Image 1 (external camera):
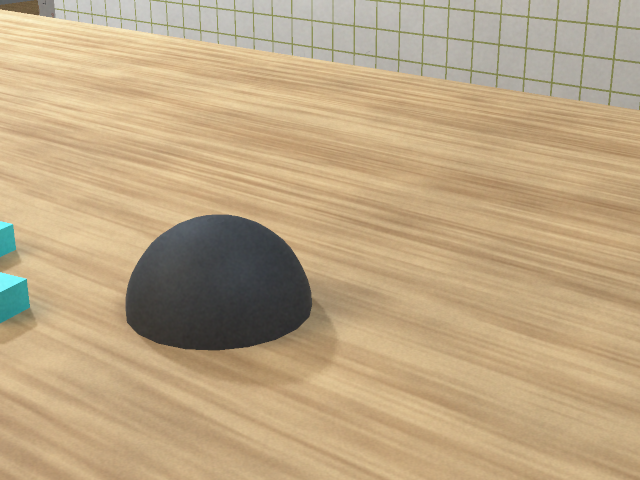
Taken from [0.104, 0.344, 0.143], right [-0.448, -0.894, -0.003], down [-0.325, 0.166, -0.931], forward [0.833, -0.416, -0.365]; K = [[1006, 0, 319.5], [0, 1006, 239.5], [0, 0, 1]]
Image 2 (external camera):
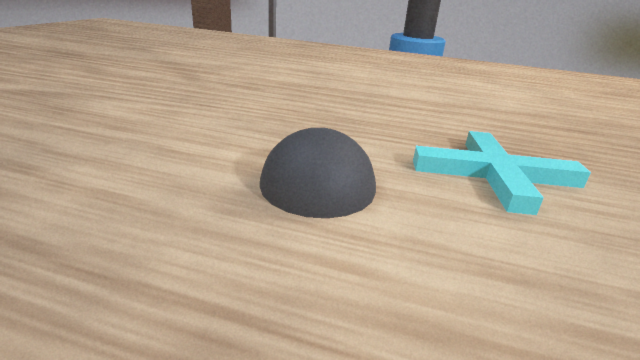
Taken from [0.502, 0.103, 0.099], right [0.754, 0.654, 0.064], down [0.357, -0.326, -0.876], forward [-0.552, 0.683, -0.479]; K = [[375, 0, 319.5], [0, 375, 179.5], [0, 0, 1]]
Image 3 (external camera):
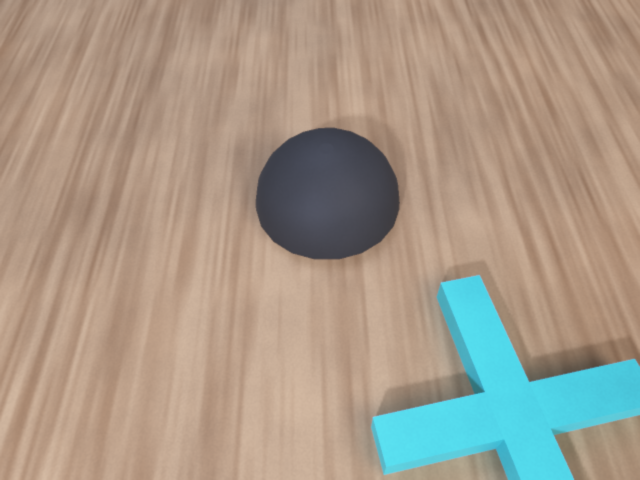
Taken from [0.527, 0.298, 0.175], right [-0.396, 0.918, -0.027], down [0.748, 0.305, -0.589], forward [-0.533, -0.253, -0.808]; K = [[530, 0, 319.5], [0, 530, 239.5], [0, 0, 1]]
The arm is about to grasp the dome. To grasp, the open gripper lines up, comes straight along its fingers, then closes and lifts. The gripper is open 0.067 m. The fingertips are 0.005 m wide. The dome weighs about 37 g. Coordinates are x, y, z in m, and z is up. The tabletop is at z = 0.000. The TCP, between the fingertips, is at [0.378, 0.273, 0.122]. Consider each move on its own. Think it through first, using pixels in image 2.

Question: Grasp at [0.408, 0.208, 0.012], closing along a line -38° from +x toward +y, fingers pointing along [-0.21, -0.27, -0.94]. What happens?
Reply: Open fingertips: [292, 165] and [315, 248]
Their height above the table: 0.012 m
Way in: a finger hits the dome at [310, 132].
Answer: A finger hits the dome on the way in.

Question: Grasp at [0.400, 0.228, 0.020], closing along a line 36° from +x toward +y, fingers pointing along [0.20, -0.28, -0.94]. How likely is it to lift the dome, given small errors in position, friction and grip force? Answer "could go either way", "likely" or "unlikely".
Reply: Open fingertips: [251, 156] and [390, 169]
Their height above the table: 0.020 m
Way in: clear.
The fingers overlap it by 0.012 m from their tips.
They meet a corner or a slope.
That's too steep for friction to hold.
Answer: unlikely
